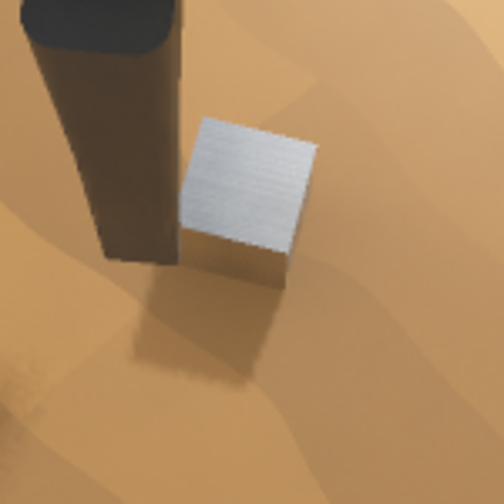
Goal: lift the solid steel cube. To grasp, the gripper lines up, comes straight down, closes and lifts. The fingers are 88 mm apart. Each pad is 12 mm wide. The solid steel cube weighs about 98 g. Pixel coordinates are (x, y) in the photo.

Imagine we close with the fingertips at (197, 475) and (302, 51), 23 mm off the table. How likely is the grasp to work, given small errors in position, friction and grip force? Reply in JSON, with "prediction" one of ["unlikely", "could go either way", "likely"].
{"prediction": "could go either way"}
